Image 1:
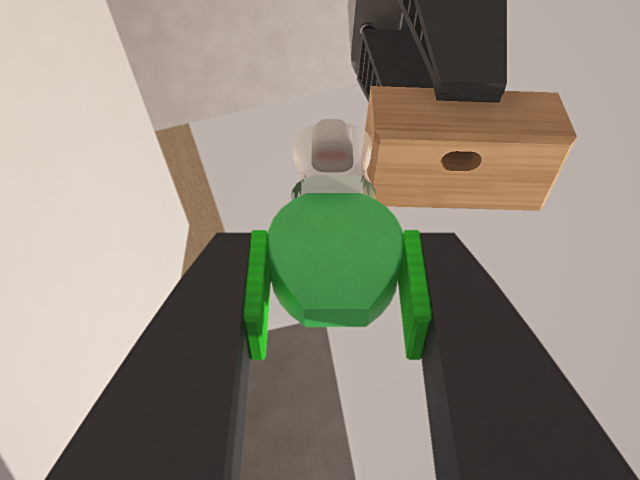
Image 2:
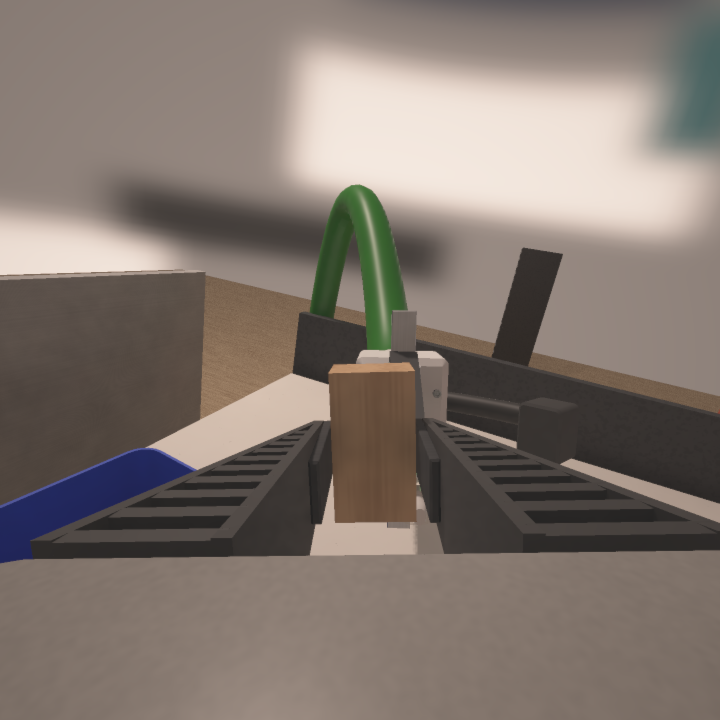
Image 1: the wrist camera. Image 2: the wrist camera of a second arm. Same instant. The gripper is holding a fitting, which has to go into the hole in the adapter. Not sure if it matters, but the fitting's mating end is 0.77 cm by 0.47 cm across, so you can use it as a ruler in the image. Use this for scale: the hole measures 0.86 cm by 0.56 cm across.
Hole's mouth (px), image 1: (461, 161)
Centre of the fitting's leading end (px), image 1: (331, 126)
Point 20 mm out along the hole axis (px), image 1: (477, 233)
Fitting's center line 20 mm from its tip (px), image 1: (333, 200)
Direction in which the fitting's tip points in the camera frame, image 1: [0.00, -0.77, 0.64]
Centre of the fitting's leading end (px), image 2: (419, 517)
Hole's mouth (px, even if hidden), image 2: (388, 435)
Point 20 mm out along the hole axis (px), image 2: (385, 417)
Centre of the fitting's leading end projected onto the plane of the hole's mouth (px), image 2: (420, 520)
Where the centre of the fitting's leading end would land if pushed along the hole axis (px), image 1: (331, 120)
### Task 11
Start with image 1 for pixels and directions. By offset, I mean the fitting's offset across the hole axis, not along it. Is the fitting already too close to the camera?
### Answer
Yes
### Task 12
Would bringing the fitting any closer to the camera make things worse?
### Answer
Yes
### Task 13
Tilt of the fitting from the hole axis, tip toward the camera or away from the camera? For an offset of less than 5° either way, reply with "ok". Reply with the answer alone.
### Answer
ok
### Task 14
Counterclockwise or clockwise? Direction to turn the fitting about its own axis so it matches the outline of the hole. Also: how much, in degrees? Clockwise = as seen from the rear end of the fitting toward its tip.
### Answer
Clockwise, 2.5°
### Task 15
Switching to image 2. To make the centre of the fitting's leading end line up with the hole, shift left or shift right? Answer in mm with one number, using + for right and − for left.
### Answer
-4.8
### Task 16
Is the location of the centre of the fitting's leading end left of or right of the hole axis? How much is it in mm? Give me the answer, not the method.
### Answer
Right, 4.8 mm
